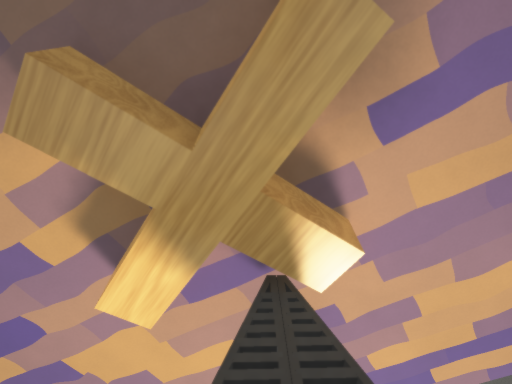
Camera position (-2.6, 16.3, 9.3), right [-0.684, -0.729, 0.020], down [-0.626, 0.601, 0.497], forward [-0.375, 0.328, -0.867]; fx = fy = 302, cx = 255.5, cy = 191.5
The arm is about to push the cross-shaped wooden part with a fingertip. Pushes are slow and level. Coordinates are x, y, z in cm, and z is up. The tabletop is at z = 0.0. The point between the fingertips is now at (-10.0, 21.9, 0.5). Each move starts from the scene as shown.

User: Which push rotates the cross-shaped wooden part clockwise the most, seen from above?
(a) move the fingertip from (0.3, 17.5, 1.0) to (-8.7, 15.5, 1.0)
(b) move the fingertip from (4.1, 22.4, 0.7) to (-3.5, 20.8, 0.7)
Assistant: (a)

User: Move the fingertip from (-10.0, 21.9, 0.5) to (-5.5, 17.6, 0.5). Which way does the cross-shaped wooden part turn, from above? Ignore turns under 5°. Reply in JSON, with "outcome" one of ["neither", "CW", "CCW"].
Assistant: {"outcome": "CCW"}

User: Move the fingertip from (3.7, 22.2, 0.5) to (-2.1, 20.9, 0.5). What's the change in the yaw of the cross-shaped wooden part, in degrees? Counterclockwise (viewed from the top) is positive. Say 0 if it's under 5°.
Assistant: 0
